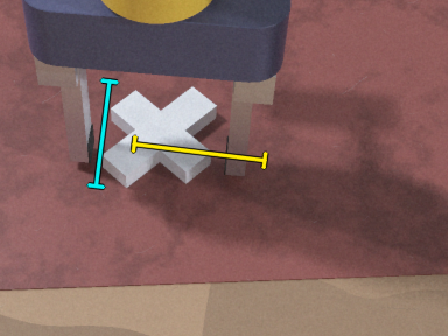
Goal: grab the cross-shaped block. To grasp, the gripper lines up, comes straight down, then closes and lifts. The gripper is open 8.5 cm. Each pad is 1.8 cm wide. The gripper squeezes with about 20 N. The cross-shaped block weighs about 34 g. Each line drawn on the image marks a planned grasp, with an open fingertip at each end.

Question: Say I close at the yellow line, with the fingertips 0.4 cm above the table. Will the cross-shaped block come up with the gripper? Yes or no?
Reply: No
